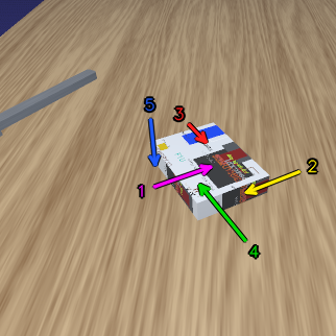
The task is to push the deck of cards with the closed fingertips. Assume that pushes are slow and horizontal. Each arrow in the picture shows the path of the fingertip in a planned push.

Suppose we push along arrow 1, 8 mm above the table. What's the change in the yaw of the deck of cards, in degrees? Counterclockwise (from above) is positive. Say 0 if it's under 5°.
0
